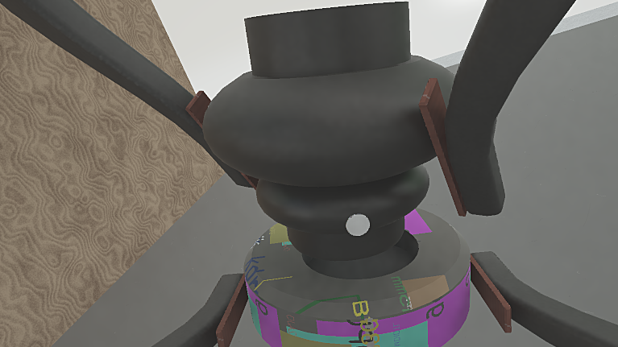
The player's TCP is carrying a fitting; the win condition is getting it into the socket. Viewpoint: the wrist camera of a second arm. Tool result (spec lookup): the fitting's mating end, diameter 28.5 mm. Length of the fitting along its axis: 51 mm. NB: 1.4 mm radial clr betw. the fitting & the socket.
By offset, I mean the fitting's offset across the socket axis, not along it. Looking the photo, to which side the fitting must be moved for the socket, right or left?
Right
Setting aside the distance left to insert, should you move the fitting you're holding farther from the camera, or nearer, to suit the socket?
Farther
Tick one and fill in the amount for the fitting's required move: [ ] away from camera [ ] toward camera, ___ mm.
Away from camera, 8 mm
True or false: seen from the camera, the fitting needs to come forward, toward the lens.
False
